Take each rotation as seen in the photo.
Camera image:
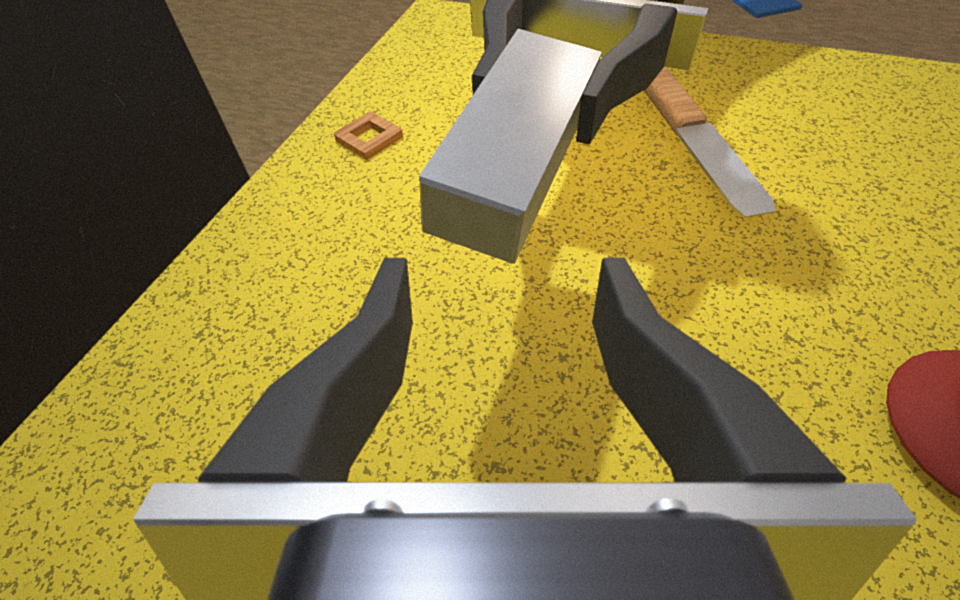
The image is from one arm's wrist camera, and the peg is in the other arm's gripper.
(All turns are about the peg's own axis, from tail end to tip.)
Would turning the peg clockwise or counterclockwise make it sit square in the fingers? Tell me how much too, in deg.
7° counterclockwise
